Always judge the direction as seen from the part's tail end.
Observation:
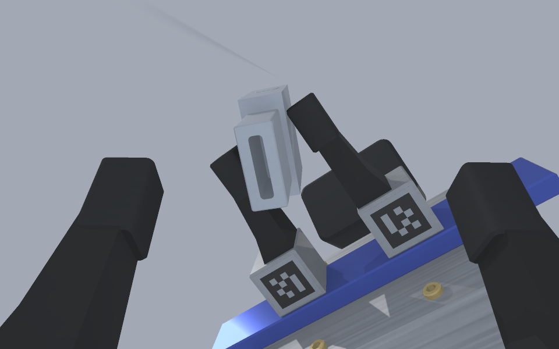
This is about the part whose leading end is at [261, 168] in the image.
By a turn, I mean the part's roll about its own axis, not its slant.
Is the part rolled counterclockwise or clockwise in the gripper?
Counterclockwise
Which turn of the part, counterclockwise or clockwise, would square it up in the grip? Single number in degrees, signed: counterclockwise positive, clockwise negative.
-25.0
